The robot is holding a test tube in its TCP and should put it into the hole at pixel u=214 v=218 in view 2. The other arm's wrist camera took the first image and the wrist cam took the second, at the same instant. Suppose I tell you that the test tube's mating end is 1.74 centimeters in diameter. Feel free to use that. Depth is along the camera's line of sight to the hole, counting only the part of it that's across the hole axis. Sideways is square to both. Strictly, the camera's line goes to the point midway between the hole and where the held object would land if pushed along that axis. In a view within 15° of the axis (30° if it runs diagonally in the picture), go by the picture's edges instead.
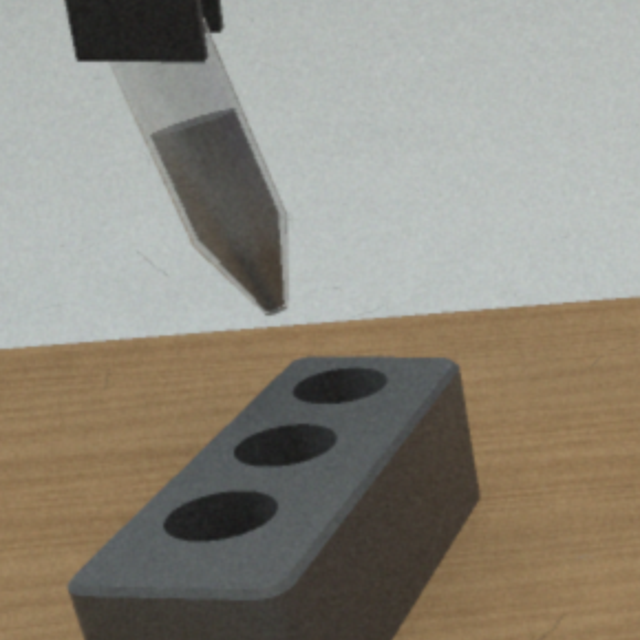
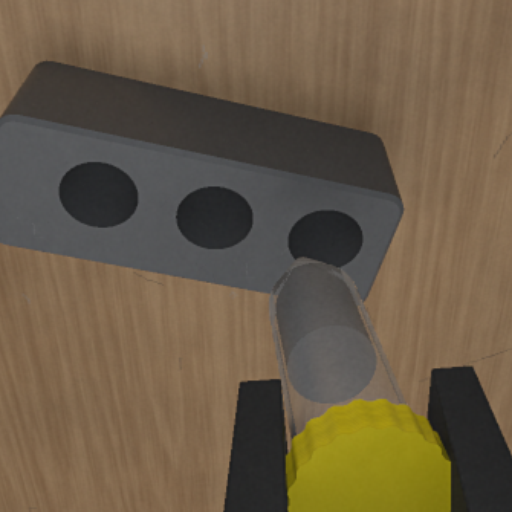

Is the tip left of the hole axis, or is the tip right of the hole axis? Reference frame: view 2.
Right

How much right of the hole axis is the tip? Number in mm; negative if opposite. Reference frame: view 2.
19.3

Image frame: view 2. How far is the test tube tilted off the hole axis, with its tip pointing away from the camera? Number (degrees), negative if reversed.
12

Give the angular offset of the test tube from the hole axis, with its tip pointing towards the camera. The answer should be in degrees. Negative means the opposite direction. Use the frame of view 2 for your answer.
-12

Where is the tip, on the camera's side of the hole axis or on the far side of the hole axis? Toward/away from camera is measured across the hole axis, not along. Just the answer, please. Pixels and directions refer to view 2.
Camera's side

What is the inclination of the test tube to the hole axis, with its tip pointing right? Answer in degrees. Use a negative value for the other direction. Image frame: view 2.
-4

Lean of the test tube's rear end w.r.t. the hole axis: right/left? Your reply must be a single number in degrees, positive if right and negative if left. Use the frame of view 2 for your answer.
4
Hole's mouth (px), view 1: x=285, y=445
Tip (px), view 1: x=276, y=311
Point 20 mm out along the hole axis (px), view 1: x=262, y=340
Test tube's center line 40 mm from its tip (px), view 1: x=180, y=95
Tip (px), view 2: x=302, y=266
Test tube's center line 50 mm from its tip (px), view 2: x=350, y=425
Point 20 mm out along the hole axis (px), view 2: x=210, y=274
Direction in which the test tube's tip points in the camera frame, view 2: [-0.10, -0.30, 0.95]
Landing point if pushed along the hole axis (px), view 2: x=297, y=215
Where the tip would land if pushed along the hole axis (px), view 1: x=296, y=402

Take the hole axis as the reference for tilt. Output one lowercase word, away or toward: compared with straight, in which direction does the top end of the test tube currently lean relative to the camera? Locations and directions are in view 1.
away

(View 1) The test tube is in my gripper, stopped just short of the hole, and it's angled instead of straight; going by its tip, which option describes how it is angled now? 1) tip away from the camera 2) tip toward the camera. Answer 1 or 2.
2

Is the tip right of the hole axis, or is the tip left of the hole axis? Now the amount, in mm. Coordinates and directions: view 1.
Right, 3.5 mm

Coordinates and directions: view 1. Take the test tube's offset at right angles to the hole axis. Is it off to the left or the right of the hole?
right
